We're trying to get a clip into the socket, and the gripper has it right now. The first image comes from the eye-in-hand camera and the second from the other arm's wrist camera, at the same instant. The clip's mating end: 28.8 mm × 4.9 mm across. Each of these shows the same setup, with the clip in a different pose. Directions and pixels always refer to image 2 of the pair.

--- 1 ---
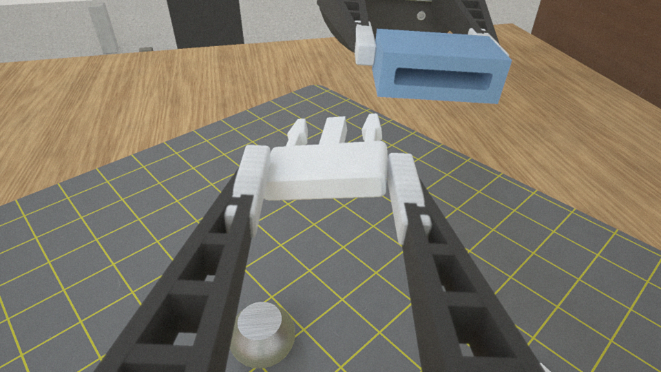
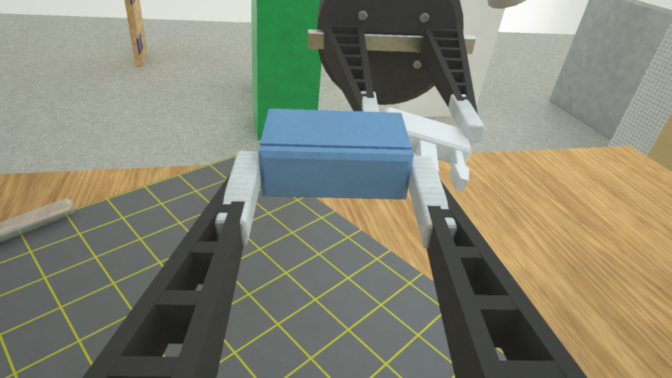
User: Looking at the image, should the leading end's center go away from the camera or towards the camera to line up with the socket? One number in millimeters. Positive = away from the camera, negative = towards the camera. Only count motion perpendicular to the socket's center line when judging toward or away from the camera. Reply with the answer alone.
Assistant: -23.3

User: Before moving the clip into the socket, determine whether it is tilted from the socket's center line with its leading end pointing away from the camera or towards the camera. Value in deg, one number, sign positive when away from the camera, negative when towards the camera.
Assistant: -3

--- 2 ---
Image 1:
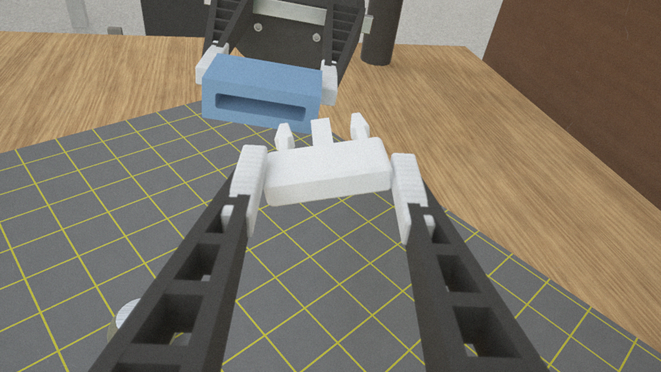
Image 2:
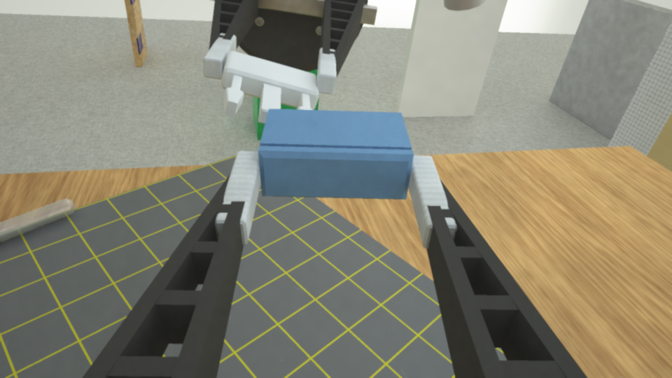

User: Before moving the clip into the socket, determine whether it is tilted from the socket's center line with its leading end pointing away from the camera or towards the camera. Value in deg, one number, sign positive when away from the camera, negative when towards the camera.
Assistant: +2

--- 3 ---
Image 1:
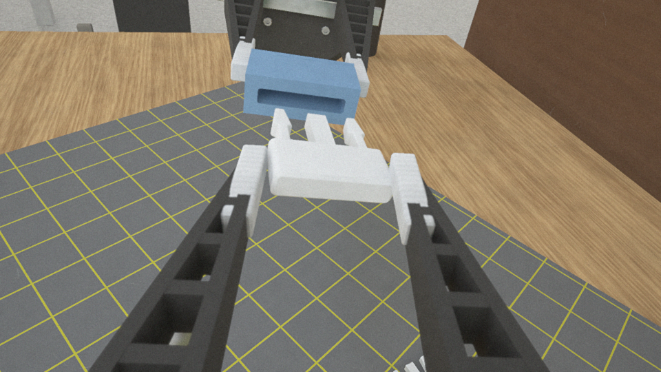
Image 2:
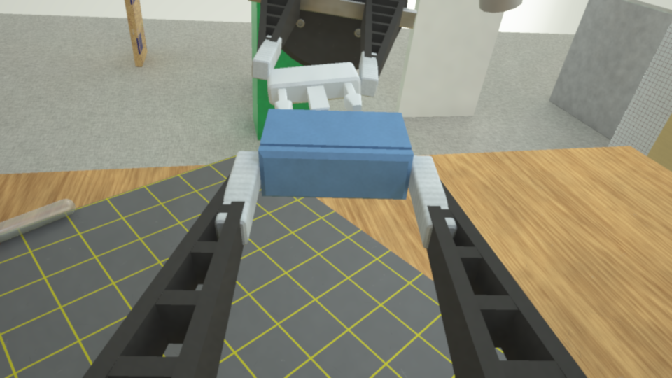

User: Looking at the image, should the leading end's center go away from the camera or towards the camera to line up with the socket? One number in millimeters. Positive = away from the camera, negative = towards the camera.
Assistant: -0.3

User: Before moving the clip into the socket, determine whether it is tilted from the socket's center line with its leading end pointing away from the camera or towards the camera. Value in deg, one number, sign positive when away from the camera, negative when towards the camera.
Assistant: -1

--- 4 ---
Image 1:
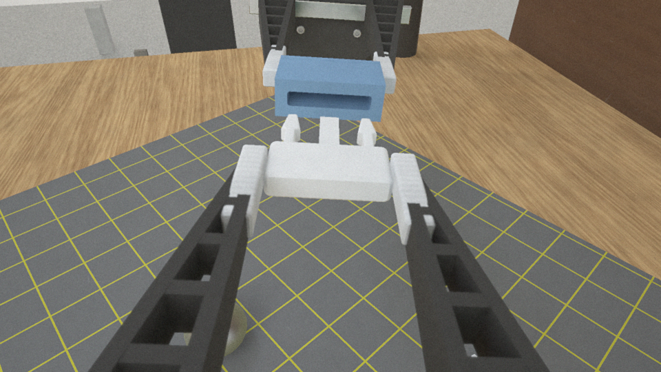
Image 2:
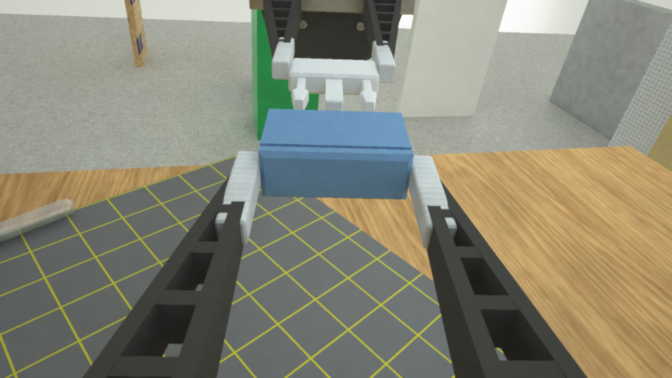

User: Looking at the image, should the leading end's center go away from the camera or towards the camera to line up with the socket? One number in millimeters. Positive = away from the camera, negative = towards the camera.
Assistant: 0.0

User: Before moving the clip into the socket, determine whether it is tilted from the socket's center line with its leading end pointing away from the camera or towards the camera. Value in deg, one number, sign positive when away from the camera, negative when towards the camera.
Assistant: 0
